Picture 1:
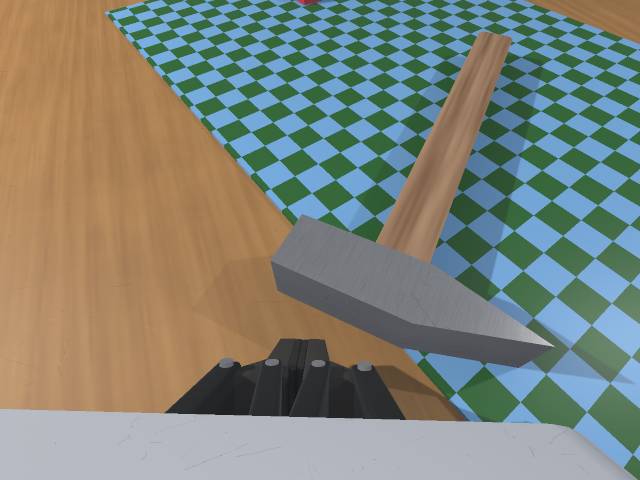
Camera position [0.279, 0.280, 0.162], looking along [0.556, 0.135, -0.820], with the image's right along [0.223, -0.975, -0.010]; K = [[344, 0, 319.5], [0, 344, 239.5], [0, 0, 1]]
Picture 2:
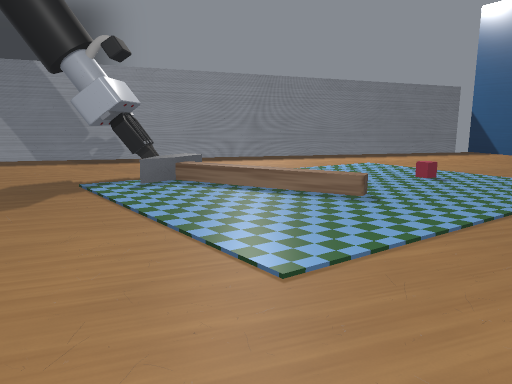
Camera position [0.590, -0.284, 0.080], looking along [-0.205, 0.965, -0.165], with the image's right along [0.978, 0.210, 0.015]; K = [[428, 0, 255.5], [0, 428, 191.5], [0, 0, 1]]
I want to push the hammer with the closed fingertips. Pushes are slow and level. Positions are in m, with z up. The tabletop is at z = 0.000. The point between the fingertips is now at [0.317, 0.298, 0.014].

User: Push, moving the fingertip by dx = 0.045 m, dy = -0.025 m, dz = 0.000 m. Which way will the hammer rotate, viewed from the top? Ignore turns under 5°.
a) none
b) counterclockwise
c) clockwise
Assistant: a

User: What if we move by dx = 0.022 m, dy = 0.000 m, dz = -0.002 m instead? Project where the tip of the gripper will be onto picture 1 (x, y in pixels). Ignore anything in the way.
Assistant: [314, 314]
